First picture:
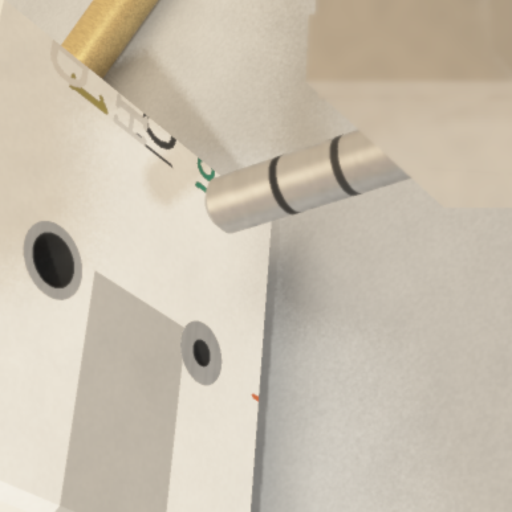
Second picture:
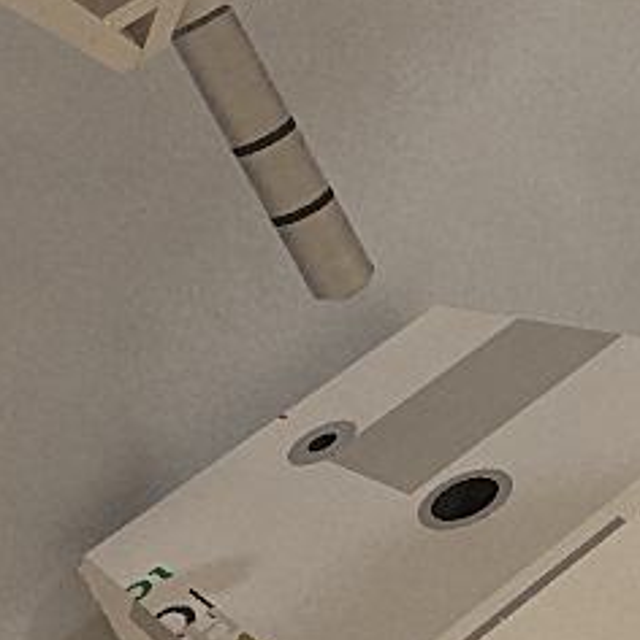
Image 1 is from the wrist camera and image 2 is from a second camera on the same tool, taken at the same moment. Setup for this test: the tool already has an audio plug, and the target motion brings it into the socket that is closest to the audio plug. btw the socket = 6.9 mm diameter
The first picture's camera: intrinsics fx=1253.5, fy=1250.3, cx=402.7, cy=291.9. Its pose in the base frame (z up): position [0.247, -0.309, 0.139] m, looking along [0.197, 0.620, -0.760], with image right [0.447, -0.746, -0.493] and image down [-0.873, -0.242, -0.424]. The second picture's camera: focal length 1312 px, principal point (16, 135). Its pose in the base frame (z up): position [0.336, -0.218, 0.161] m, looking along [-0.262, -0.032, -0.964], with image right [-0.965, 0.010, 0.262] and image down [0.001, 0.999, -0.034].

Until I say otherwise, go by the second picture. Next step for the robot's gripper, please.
It's lined up and straight, so guide it straight in.
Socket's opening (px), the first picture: (53, 260)
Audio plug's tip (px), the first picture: (217, 207)
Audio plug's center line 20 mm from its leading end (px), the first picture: (375, 156)
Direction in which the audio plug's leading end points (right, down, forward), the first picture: [-0.87, 0.23, 0.44]
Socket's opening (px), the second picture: (464, 499)
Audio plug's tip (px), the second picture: (348, 290)
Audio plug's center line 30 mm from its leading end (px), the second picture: (195, 14)
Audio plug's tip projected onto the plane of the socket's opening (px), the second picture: (463, 499)
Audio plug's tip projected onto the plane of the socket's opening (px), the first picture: (53, 260)
